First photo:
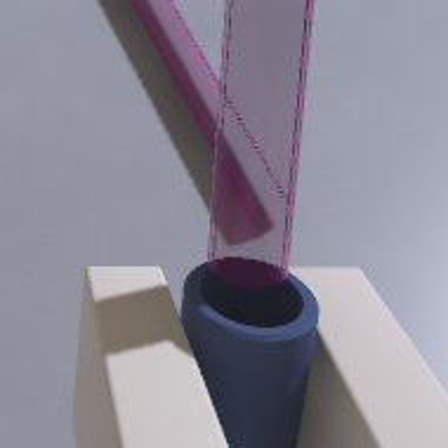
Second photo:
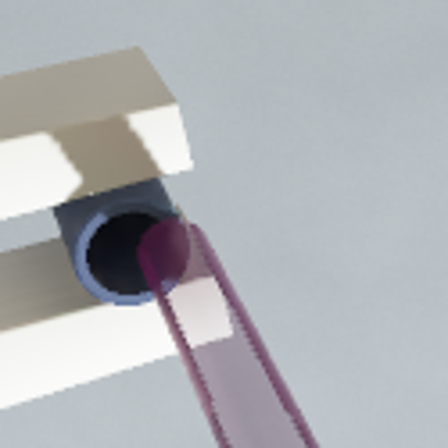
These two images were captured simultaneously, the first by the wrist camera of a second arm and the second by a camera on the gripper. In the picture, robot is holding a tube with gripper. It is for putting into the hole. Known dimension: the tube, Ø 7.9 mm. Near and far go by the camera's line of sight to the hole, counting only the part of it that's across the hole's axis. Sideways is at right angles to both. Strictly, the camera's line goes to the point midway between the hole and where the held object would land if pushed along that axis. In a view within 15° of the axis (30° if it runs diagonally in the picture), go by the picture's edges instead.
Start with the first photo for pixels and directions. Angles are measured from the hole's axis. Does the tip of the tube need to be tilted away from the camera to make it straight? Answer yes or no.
no

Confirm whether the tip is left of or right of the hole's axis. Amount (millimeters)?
Left, 1 mm

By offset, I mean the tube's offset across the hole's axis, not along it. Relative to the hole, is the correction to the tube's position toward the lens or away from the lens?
Toward the lens

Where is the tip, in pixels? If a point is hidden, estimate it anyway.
[247, 263]

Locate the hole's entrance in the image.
[251, 294]

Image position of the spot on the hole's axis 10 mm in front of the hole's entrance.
[263, 209]

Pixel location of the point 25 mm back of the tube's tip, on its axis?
[265, 47]

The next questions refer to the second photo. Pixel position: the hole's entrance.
[131, 254]

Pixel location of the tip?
[174, 252]

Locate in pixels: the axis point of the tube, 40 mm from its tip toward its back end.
[248, 406]

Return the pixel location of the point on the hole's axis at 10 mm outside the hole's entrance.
[148, 291]

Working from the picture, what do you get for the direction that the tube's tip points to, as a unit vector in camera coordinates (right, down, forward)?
[0.03, -0.27, 0.96]

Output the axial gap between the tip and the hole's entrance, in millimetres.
0 mm

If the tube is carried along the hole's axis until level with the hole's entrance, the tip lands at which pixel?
[173, 250]

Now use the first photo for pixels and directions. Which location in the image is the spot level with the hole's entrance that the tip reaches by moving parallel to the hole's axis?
[247, 266]

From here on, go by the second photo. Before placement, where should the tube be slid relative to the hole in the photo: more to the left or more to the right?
It should be slid more to the left.

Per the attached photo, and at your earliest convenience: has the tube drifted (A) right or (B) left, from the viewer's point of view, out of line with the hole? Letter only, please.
A

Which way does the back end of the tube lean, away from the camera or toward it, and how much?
Toward the camera, 3 degrees.

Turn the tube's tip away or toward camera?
toward
